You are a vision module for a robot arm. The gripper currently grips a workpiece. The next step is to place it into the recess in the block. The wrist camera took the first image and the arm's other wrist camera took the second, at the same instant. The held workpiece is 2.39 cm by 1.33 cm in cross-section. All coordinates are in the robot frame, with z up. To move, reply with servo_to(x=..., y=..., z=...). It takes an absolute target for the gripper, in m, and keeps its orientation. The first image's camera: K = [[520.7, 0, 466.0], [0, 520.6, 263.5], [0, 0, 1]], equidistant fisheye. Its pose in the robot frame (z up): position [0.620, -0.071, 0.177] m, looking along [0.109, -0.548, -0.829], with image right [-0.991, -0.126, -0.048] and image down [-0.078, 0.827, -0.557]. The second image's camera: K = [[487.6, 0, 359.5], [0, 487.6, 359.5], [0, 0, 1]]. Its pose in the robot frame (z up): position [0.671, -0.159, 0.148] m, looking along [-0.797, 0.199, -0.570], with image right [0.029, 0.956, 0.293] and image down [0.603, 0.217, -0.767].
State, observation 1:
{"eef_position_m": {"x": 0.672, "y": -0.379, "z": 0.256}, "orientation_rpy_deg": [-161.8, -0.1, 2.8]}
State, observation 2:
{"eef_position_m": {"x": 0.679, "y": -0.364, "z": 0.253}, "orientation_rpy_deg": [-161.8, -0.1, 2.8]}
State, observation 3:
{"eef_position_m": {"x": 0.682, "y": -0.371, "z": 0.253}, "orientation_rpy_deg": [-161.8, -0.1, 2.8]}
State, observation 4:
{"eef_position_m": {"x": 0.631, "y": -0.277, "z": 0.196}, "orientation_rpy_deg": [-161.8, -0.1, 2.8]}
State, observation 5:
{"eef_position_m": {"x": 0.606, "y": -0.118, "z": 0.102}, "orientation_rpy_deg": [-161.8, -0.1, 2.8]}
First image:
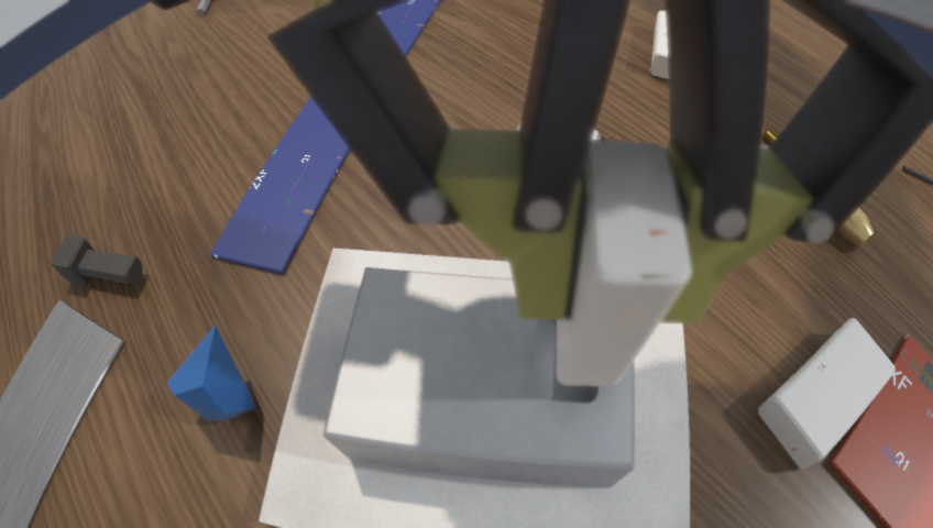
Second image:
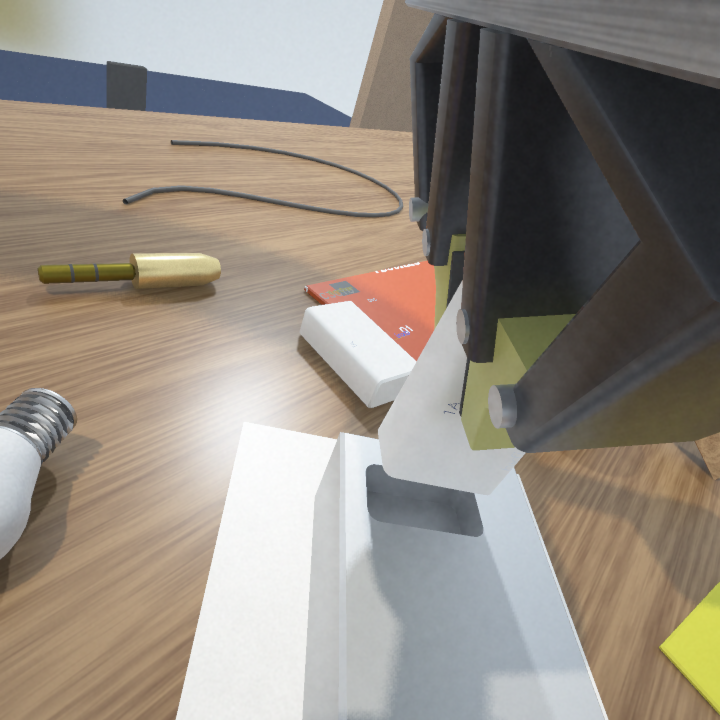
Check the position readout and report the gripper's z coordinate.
0.102
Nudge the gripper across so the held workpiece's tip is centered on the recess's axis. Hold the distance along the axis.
servo_to(x=0.609, y=-0.117, z=0.102)
